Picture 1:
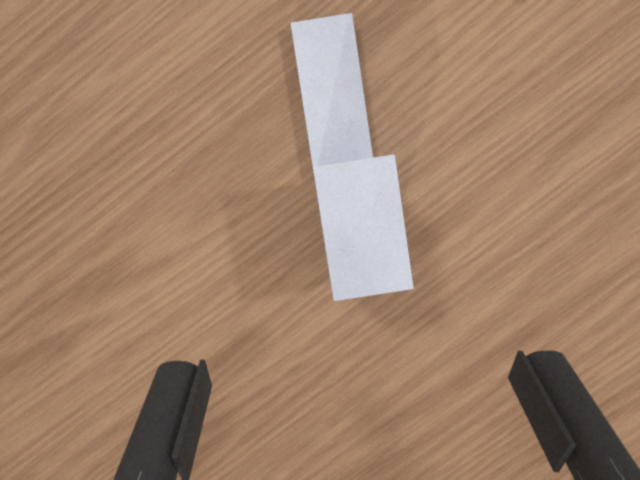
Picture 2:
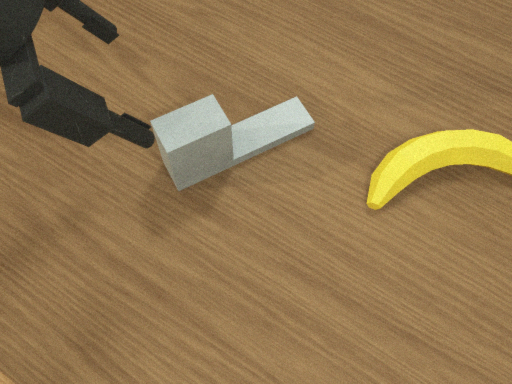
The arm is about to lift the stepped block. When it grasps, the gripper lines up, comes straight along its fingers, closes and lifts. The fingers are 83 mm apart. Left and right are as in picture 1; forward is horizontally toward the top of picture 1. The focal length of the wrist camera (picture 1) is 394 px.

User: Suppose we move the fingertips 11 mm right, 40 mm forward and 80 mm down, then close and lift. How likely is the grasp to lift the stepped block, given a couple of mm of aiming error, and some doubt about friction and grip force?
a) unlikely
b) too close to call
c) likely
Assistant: c

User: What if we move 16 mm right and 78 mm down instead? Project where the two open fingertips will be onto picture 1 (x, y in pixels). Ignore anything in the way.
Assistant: [288, 306] and [464, 301]

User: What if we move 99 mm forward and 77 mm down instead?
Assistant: [252, 91] and [436, 85]

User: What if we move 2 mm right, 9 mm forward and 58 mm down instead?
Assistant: [252, 297] and [450, 291]

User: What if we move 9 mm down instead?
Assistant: [217, 360] and [497, 352]

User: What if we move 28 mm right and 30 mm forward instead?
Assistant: [312, 263] and [620, 254]

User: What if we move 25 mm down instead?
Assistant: [230, 343] and [476, 336]

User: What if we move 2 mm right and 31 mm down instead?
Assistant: [238, 337] and [474, 331]
